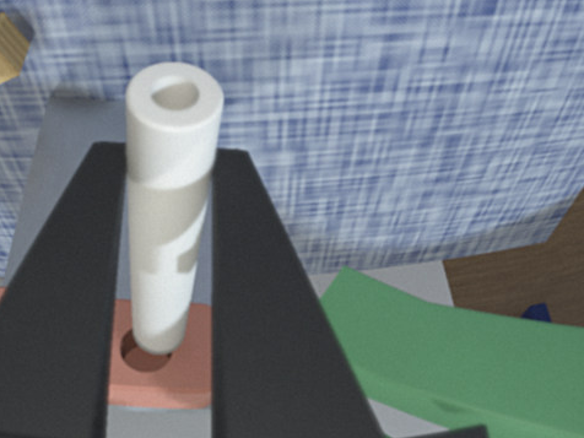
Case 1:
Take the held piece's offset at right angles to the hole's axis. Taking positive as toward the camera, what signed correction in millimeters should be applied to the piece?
+6.2 mm

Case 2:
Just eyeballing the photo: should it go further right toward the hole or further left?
It should go further left.

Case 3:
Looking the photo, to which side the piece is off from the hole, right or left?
Right

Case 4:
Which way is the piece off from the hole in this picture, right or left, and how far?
Right, 4.4 mm
